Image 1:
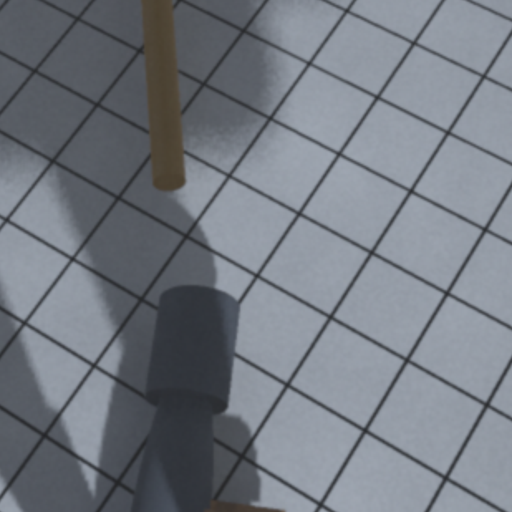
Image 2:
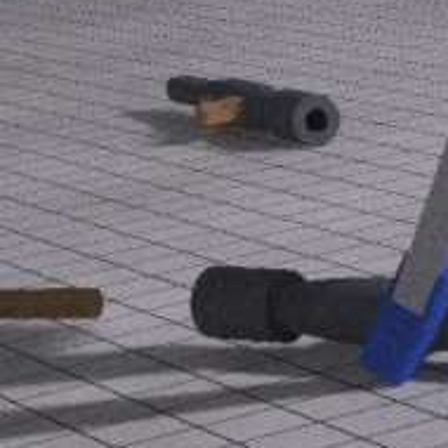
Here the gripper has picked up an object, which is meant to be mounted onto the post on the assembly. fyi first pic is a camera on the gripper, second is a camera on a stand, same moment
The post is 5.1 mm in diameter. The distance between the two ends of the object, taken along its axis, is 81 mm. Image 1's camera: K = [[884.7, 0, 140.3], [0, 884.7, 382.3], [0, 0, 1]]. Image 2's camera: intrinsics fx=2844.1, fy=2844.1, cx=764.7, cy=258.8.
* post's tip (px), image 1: (169, 182)
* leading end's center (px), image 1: (199, 301)
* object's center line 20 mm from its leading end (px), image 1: (181, 435)
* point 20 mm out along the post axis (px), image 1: (177, 304)
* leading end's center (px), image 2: (213, 301)
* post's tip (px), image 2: (95, 303)
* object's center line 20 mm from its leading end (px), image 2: (312, 308)
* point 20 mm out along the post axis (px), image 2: (205, 302)
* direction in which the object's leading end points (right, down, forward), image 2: [-0.87, -0.04, 0.49]
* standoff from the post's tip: 19.5 mm
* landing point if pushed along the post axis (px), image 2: (106, 302)
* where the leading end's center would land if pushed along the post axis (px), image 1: (190, 183)

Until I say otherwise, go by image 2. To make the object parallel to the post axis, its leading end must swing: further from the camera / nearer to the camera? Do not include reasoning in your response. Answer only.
nearer

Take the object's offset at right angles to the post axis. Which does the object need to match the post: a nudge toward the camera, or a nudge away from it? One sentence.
It needs a nudge toward the camera.

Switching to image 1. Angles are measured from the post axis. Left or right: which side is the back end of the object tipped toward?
Left

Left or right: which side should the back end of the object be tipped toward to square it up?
Right
